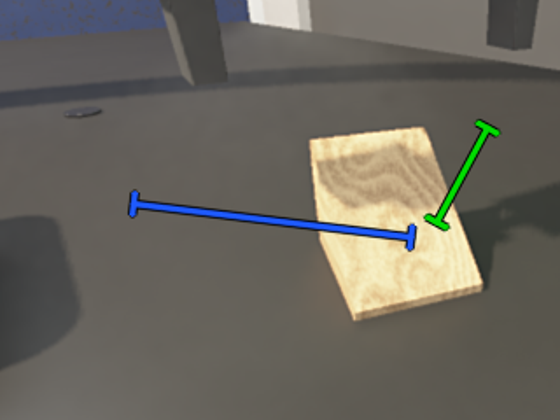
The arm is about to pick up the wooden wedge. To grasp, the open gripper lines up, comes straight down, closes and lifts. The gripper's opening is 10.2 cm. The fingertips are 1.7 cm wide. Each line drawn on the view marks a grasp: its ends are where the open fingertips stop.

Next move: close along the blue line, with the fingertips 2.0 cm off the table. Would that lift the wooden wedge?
No
